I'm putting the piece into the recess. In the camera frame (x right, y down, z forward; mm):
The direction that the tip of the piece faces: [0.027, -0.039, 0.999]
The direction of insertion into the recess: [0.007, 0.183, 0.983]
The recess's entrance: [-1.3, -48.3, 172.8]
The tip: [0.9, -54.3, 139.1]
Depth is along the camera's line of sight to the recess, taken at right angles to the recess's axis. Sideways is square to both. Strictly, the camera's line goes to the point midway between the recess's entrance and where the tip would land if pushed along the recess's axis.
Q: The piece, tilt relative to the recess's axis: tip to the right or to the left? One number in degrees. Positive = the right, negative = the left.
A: 1.3
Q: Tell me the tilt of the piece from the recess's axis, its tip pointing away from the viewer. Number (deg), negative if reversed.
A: 12.8
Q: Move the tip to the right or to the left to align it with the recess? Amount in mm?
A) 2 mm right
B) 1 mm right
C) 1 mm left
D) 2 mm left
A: D
